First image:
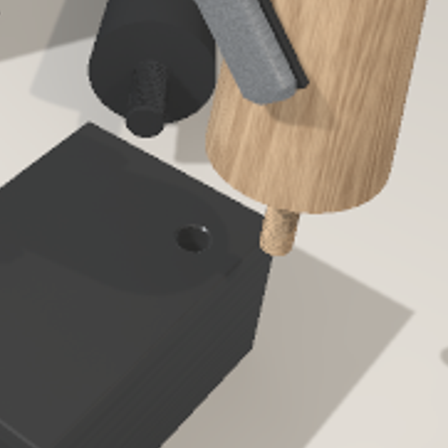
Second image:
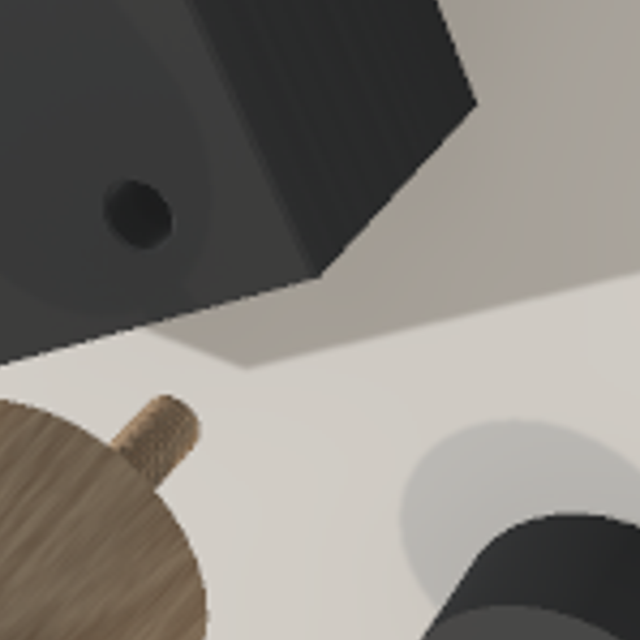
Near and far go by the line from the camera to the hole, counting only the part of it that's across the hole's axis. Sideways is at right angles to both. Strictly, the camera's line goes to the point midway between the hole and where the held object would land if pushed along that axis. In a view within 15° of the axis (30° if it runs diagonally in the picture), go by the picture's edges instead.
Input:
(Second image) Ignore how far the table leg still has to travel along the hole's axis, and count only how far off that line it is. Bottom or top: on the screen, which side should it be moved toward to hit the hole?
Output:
top
